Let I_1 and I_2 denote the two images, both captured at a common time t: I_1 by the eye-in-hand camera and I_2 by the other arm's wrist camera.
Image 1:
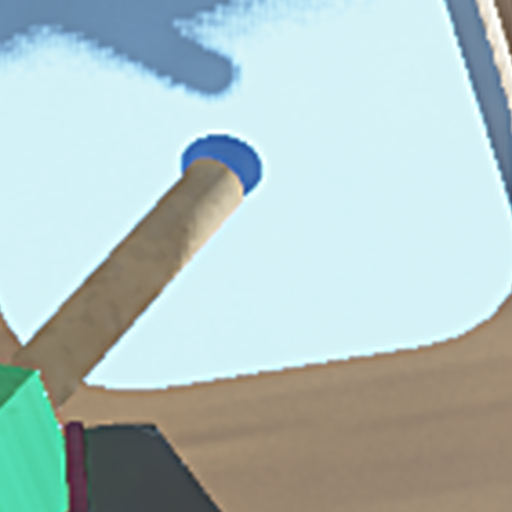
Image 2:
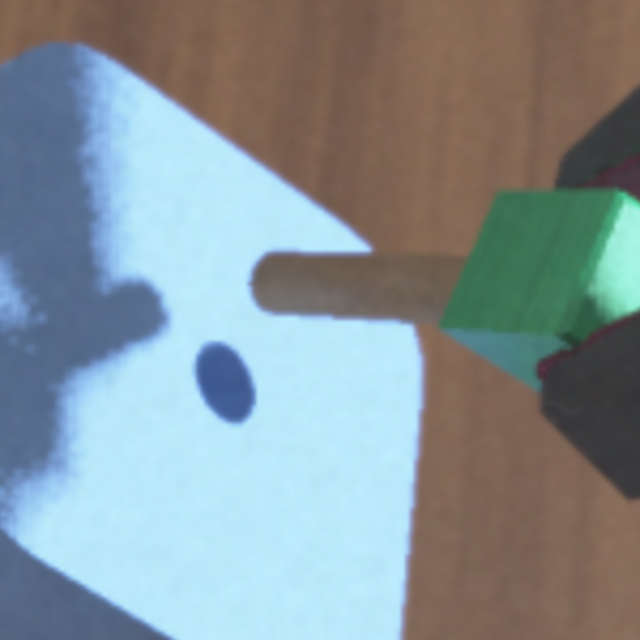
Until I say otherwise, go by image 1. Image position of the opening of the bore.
[221, 167]
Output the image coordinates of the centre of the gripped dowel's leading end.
[218, 181]
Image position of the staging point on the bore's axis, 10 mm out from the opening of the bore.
[210, 246]
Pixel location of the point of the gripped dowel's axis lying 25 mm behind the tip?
[31, 387]
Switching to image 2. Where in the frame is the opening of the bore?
[225, 382]
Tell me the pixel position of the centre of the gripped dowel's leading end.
[273, 282]
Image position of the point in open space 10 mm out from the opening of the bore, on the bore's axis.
[324, 342]
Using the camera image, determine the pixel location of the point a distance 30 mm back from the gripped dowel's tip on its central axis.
[537, 294]
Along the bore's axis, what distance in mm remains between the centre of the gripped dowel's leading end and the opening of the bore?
10 mm
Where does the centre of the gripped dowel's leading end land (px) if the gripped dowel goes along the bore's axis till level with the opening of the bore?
[179, 323]
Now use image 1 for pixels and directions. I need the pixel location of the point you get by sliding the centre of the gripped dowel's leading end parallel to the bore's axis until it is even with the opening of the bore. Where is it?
[229, 108]
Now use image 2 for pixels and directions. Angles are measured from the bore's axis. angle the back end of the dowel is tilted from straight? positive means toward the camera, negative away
+22°
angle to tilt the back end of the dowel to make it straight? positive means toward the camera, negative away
-22°
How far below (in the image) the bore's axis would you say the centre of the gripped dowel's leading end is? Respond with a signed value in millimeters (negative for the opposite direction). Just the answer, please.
-6
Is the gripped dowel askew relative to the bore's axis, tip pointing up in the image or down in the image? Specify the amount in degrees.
Up, 15°
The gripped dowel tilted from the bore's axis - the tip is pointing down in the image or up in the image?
Up
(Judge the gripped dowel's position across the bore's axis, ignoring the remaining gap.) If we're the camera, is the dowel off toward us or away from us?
toward us
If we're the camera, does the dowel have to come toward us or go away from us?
away from us
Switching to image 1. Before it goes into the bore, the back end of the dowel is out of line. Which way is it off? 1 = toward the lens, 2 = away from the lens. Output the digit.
2
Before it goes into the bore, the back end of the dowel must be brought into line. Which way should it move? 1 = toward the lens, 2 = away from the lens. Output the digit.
1
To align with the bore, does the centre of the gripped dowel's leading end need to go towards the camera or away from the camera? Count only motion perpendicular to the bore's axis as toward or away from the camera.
Away
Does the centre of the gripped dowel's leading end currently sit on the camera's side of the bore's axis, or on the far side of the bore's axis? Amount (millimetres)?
Camera's side, 6 mm
